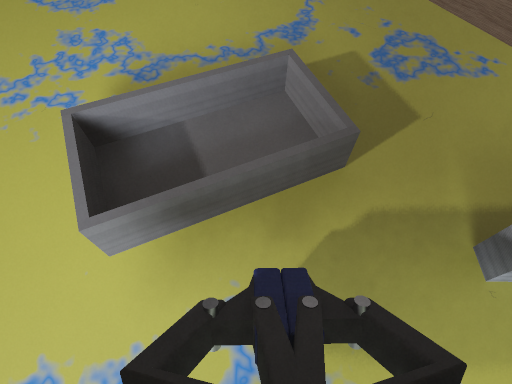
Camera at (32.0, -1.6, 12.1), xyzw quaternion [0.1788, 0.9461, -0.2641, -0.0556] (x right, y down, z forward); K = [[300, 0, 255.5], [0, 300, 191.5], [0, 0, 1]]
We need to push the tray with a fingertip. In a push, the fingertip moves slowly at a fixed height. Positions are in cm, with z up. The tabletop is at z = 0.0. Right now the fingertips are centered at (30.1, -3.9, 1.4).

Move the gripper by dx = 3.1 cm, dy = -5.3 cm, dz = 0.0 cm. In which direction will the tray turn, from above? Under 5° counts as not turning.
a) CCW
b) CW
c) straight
b
